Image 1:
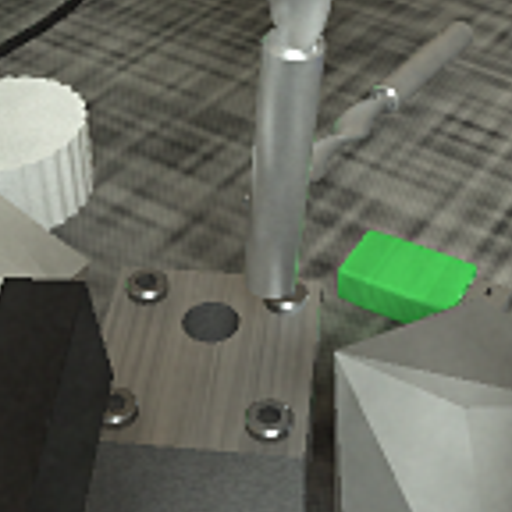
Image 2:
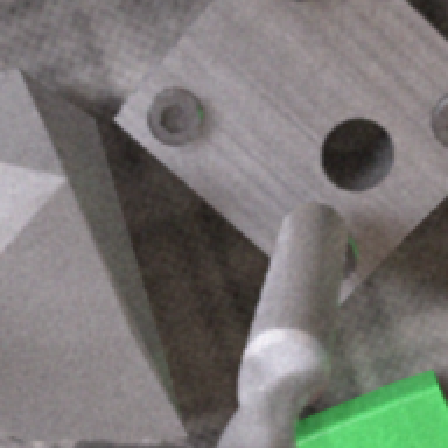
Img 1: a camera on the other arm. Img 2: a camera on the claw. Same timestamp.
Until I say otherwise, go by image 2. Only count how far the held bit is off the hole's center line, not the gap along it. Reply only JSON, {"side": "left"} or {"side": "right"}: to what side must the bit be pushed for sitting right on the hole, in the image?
{"side": "right"}
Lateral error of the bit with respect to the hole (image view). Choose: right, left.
Left
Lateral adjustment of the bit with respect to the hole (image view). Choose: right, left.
Right
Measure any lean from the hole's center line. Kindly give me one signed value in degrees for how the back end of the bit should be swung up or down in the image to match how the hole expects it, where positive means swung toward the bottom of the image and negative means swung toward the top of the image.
-2°
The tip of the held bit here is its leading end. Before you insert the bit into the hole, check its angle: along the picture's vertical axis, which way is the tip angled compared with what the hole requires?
Up
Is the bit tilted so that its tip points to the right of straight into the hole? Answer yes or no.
yes
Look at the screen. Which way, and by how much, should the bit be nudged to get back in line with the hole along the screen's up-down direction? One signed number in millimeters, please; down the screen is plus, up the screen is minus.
-7.8 mm
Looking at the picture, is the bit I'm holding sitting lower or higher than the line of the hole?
lower
